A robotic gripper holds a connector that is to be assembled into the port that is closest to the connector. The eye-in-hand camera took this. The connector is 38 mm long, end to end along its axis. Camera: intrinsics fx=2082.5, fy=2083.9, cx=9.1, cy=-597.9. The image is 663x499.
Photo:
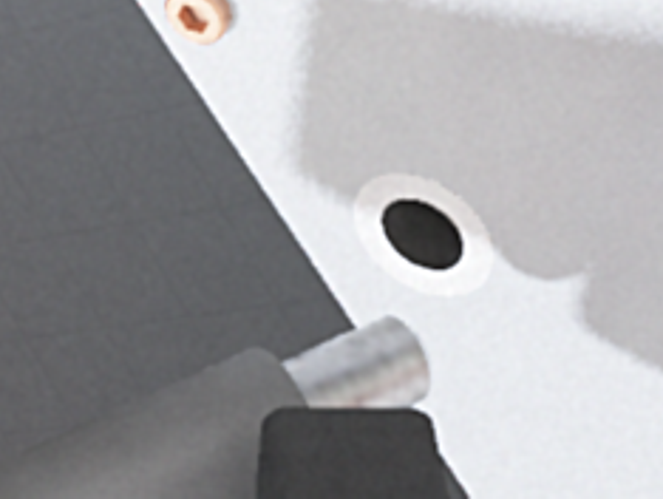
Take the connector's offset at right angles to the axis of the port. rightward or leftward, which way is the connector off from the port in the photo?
rightward

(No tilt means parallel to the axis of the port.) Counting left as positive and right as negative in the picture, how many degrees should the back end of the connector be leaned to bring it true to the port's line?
-31°
